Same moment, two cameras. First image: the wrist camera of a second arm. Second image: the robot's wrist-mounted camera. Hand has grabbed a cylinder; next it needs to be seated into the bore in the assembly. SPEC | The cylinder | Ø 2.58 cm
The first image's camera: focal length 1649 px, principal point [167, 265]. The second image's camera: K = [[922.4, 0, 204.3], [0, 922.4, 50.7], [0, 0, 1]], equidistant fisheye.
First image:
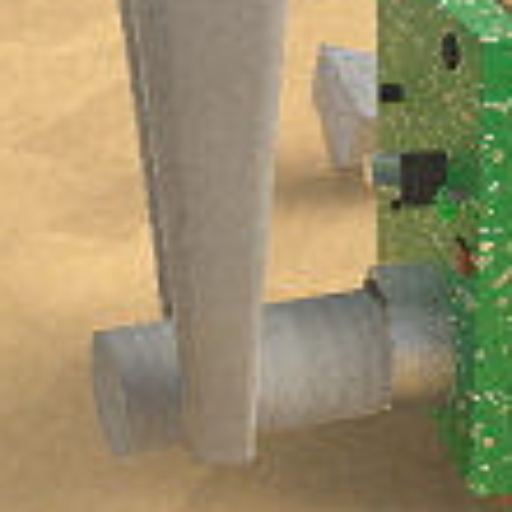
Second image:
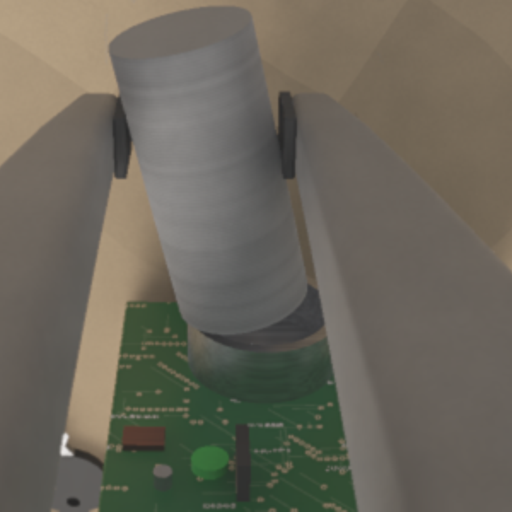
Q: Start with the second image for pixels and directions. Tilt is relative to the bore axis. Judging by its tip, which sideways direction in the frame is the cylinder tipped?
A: Right
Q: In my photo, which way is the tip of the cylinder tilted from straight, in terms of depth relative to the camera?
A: Away from the camera
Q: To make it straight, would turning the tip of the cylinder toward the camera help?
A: Yes
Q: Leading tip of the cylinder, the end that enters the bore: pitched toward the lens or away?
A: Away
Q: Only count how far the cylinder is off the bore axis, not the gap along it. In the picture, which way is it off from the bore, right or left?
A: left
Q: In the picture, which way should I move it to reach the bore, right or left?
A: right
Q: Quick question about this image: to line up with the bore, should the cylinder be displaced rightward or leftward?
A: It should be displaced rightward.
